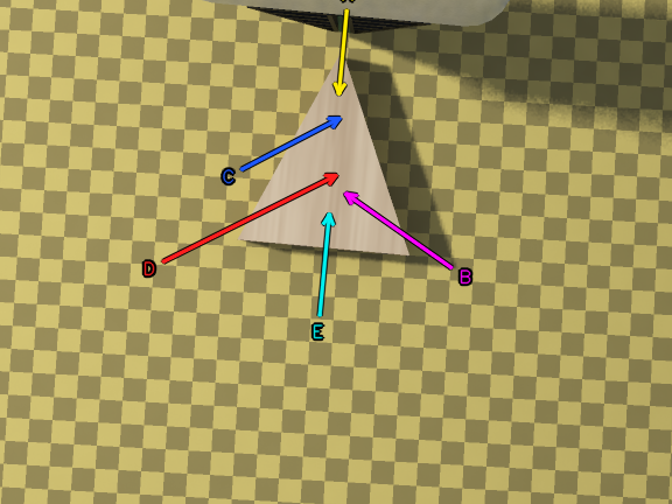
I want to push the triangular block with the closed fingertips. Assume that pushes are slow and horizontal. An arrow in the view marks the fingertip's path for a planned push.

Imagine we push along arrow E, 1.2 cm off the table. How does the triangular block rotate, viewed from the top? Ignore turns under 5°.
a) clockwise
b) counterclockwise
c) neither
c
